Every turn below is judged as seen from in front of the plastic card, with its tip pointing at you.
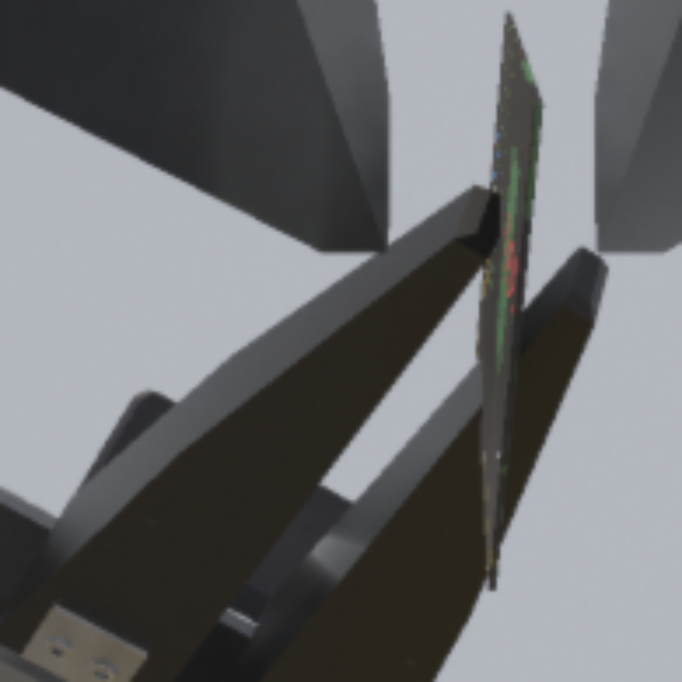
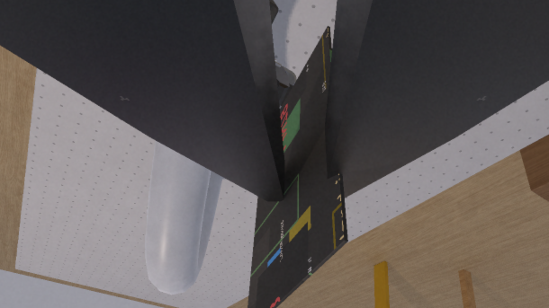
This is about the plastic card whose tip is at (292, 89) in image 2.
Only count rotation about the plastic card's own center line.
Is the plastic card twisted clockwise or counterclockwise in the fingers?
Counterclockwise
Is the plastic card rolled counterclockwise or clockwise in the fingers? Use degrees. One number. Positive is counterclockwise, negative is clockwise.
+28
